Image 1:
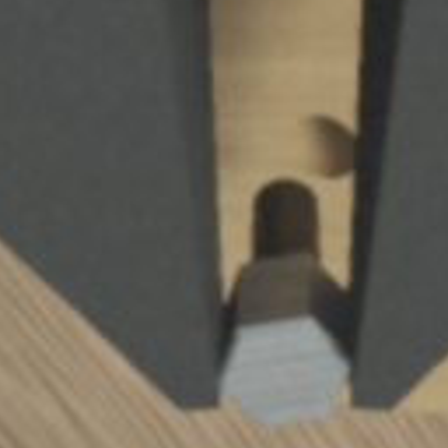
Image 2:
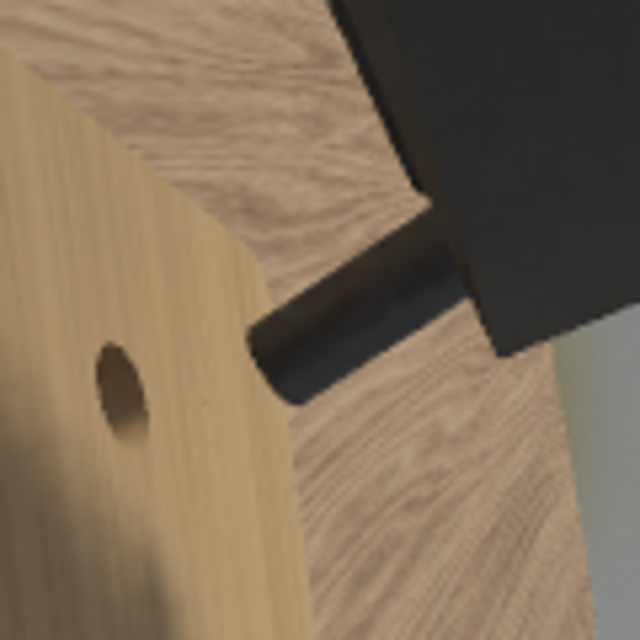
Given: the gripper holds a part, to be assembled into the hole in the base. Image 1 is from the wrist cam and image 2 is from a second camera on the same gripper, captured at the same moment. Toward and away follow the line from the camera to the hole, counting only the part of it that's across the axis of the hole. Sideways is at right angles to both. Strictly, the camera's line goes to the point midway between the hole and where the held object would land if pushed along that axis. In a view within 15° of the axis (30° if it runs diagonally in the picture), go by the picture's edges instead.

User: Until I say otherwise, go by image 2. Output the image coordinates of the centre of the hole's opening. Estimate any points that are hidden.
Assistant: [123, 398]
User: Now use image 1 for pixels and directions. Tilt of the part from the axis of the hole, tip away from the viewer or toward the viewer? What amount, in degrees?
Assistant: Away, 16 degrees
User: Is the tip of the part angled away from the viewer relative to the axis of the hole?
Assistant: Yes
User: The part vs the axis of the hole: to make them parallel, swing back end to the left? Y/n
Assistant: Yes
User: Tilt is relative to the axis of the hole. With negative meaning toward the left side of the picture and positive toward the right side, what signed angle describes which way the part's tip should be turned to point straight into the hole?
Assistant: +15°
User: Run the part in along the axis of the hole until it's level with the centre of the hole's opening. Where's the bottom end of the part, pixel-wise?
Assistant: [325, 147]
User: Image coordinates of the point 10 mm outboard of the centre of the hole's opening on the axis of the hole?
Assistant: [292, 192]
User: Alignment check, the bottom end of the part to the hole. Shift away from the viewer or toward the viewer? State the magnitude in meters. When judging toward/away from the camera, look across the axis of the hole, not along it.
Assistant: Away, 0.0001 m
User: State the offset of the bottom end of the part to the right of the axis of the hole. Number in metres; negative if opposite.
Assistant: 0.0001
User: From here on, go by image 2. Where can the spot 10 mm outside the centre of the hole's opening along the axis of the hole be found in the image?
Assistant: [240, 378]
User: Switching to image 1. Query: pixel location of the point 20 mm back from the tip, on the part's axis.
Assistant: [285, 304]
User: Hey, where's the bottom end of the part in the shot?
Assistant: [285, 204]
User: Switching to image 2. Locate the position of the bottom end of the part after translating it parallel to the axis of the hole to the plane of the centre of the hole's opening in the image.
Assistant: [123, 396]
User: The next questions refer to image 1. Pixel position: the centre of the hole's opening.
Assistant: [323, 147]
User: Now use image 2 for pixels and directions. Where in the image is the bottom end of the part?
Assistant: [270, 370]
